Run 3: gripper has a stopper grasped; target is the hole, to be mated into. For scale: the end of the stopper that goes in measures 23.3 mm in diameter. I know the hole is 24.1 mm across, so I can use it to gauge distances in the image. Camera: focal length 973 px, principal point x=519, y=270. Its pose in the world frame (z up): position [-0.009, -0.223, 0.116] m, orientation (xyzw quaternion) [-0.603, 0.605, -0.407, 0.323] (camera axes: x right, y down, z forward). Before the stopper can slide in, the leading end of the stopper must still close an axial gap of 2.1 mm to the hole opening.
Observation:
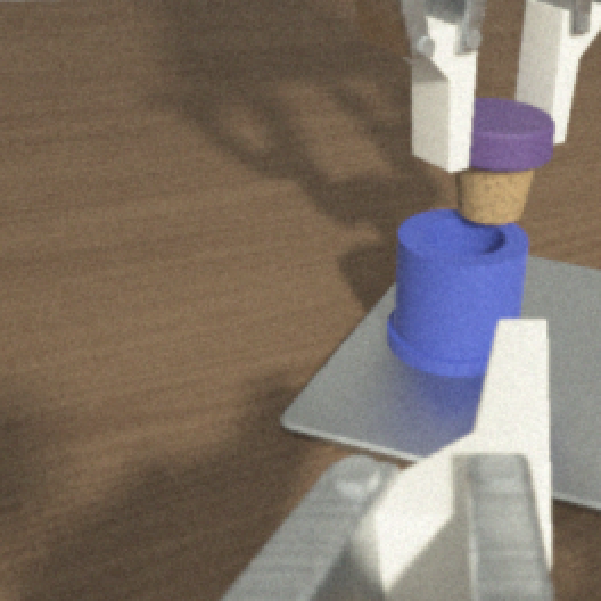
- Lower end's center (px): x=490, y=210
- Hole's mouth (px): x=464, y=236
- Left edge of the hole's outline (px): x=421, y=232
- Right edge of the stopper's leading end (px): x=522, y=213
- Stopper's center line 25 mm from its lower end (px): x=497, y=130
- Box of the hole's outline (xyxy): [421, 218, 506, 255]
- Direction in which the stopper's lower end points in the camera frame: [-0.10, 0.88, 0.46]
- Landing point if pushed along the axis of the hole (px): x=489, y=216
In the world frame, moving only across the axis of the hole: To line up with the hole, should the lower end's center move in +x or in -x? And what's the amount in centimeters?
-x, 1.42 cm
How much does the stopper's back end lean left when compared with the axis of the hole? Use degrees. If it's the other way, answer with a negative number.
0
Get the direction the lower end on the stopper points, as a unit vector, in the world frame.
[0.00, 0.00, -1.00]
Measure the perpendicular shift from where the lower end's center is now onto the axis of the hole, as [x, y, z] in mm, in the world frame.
[-14.2, 7.7, 0.0]
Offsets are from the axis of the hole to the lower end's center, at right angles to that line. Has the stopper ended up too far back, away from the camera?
Yes
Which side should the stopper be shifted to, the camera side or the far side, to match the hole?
The camera side, 14.7 mm.
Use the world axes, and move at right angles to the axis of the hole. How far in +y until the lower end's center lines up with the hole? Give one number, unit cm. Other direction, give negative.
0.77
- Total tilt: 0 degrees
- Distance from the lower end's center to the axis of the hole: 1.62 cm
